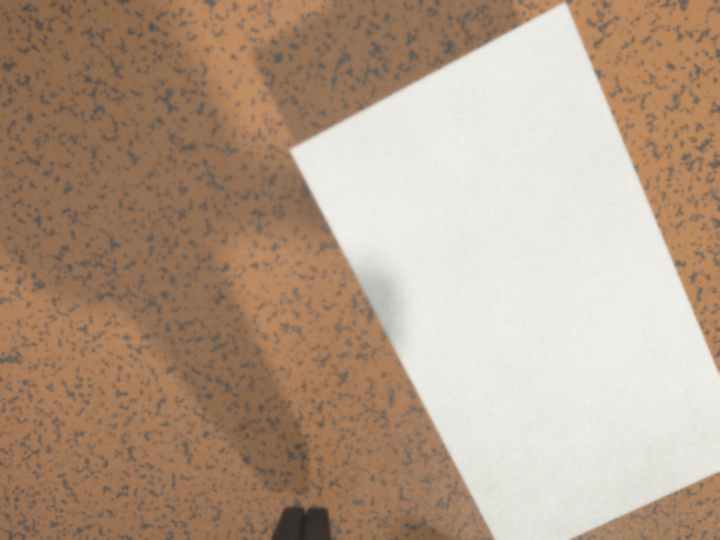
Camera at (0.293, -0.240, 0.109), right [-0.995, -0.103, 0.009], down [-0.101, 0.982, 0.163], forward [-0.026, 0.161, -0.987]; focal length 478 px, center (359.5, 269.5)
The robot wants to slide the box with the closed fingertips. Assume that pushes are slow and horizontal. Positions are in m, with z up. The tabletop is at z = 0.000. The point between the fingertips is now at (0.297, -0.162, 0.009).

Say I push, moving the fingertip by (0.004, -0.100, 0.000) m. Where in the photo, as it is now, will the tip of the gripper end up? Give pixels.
(330, 77)

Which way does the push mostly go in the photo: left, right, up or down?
up

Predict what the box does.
It slides, and turns clockwise by about 15° (seen from above).
